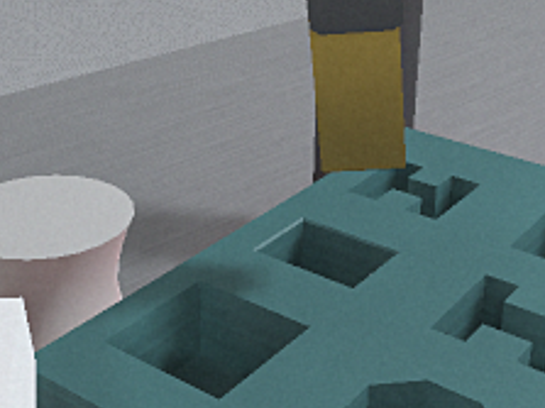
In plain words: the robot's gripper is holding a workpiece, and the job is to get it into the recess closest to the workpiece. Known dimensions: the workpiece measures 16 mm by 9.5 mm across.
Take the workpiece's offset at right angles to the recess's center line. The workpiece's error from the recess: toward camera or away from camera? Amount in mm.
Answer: Toward camera, 5.0 mm.
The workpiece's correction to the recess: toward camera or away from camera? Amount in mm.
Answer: Away from camera, 5.0 mm.
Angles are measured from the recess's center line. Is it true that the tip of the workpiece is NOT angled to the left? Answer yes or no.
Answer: yes
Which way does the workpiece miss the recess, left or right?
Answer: right
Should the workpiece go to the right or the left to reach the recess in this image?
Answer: The left
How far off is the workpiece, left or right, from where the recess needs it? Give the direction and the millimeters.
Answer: 6.6 mm right
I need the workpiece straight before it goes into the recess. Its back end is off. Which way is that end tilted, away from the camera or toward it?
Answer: Toward the camera.
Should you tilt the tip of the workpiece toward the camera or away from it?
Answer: toward
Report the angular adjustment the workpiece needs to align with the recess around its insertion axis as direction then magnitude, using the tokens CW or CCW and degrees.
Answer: CW 31
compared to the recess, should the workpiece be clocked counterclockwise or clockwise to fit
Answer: clockwise
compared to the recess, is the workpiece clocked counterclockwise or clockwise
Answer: counterclockwise
